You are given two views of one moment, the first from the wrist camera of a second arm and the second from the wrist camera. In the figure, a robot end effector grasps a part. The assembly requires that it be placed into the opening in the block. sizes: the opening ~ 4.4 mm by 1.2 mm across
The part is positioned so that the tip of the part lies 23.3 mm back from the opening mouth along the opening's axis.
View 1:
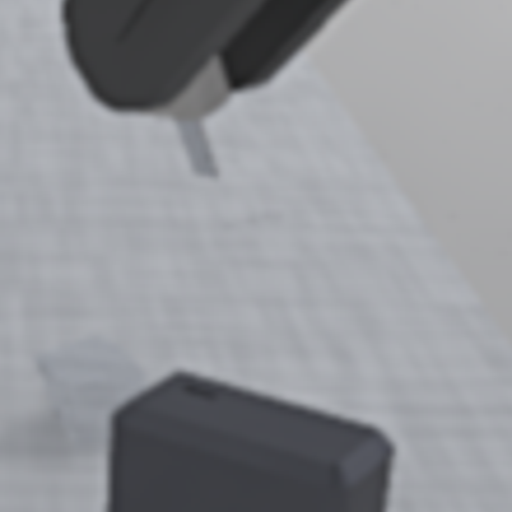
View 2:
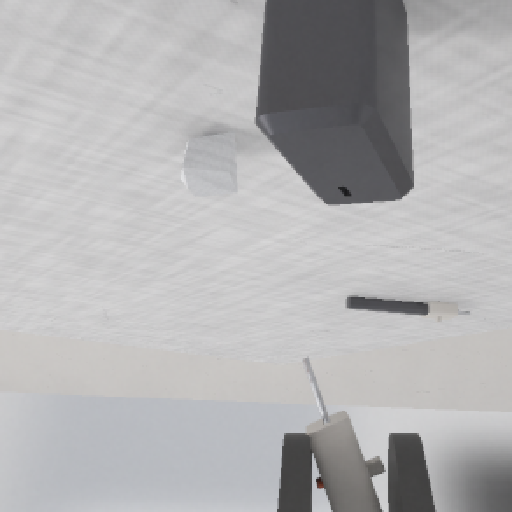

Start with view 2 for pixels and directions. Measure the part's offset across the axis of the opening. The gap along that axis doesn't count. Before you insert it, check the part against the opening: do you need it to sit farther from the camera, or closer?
Closer

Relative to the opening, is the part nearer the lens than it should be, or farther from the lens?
Farther

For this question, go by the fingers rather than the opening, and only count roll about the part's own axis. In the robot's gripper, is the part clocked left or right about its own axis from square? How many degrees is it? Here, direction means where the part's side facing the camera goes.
Can't tell exactly from this view: somewhere between 21° left and 8° right. A closer look or another angle would help.

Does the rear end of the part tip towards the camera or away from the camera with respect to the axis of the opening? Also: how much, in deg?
away, 9°

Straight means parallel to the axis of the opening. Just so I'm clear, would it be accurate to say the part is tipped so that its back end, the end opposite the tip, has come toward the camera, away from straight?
No

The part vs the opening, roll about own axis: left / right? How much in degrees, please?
Hard to tell from this view: somewhere between 2° right and 30° right. I'd look again from closer, or from another side.
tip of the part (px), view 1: (206, 174)
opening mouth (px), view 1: (199, 392)
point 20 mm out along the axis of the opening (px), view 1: (211, 226)
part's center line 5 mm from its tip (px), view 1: (193, 135)
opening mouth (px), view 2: (345, 191)
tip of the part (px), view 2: (305, 358)
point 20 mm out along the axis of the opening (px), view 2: (343, 327)
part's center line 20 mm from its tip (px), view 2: (355, 505)
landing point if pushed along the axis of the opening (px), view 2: (310, 206)
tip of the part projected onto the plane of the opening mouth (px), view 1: (193, 363)
